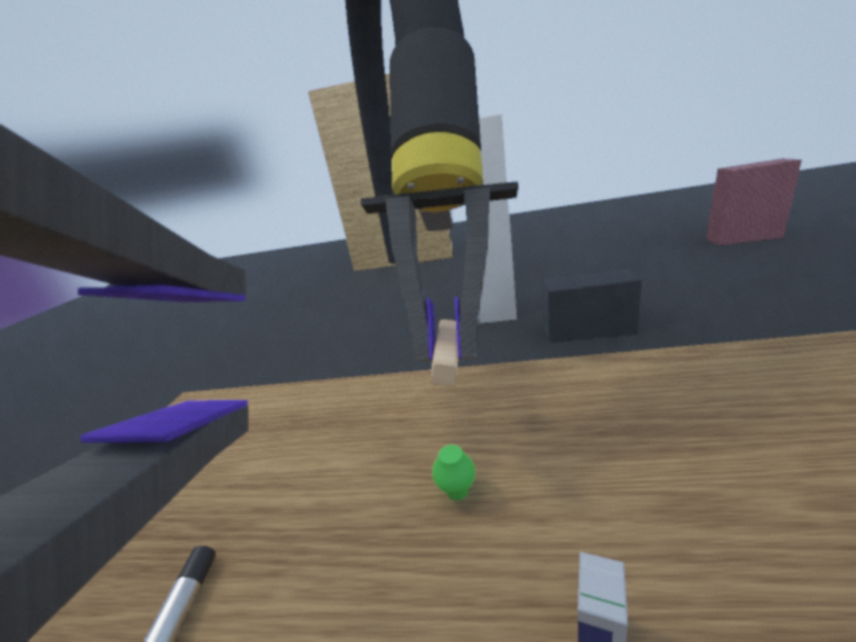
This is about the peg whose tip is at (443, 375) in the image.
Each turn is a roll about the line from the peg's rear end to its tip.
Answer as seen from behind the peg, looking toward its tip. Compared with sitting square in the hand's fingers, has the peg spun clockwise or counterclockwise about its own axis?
Counterclockwise
